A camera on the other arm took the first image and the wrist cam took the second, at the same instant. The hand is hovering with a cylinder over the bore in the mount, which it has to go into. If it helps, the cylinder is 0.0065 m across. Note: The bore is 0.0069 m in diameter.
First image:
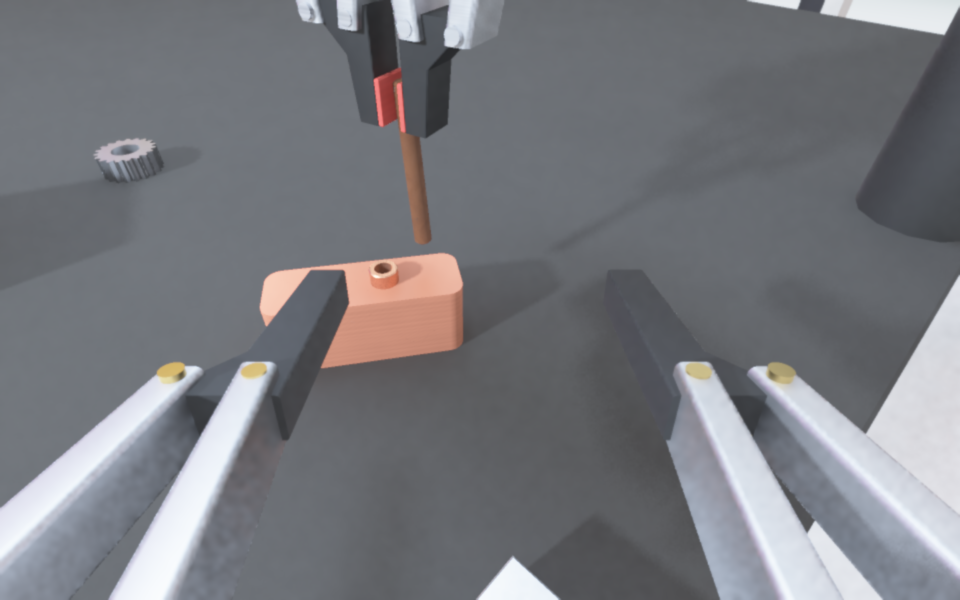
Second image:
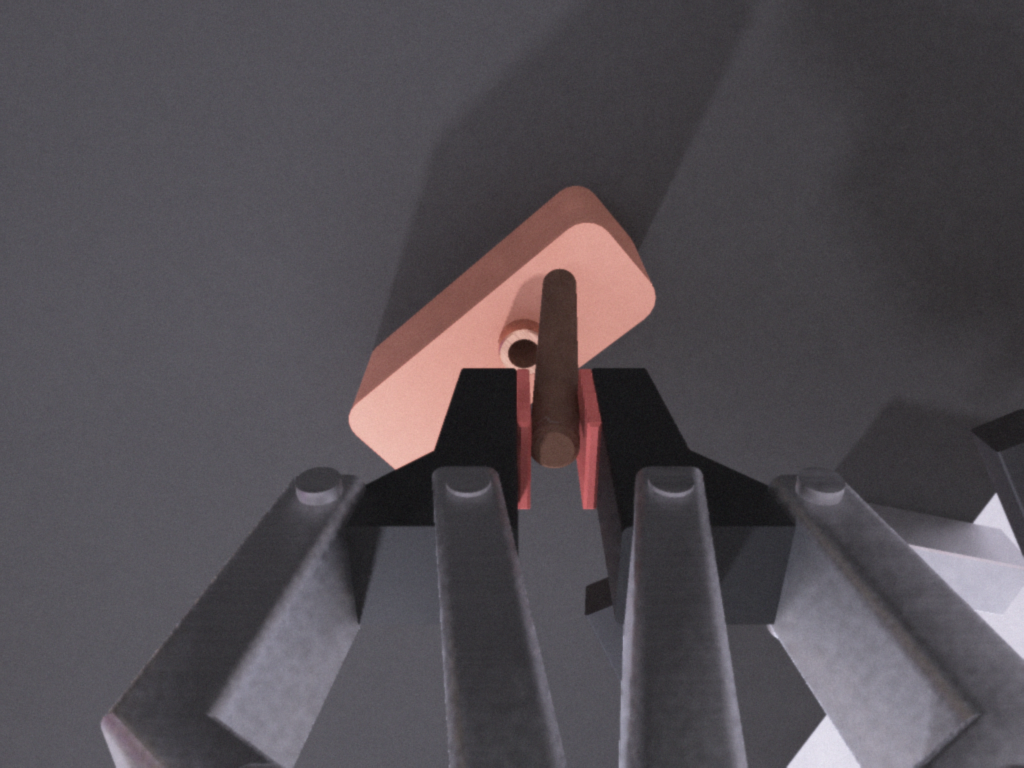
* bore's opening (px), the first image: x=383, y=268
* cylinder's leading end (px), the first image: x=423, y=240
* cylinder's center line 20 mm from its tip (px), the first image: x=417, y=193
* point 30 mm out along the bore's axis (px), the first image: x=373, y=196
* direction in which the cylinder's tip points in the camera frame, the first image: [0.05, 0.77, 0.63]
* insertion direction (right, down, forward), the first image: [-0.01, 0.75, 0.66]
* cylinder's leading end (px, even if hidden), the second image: x=559, y=283
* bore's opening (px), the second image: x=524, y=353
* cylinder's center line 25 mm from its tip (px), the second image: x=557, y=337
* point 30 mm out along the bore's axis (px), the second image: x=526, y=429
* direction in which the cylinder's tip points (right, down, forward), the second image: [0.07, -0.47, 0.88]
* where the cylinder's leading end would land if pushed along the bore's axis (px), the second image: x=558, y=275
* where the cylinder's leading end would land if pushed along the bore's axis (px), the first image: x=424, y=250
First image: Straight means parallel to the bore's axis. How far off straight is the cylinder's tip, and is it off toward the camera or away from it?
3°, toward the camera
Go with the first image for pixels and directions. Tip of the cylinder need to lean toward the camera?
No
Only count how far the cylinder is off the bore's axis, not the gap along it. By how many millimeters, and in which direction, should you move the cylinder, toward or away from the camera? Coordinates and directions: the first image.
9.2 mm toward the camera
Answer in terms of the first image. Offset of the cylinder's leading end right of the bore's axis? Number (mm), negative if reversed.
16.1
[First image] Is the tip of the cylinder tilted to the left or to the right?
The tip is tilted to the right.
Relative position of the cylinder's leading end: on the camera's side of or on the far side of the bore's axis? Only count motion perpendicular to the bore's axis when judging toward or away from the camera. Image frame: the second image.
camera's side
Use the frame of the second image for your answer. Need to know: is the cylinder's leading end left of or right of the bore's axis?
right
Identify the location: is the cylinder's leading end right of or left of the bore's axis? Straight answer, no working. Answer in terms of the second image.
right
